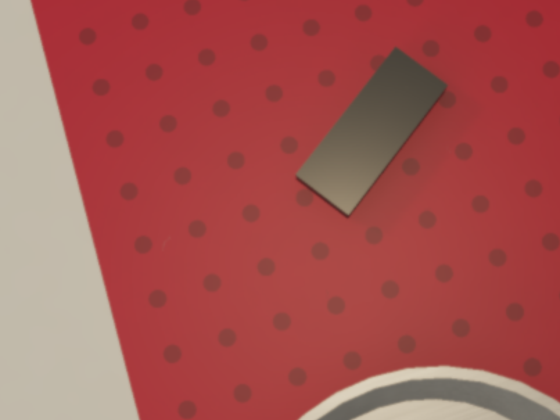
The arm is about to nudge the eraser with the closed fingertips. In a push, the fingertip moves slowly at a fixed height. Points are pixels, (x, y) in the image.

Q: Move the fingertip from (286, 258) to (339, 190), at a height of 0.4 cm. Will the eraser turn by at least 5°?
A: No
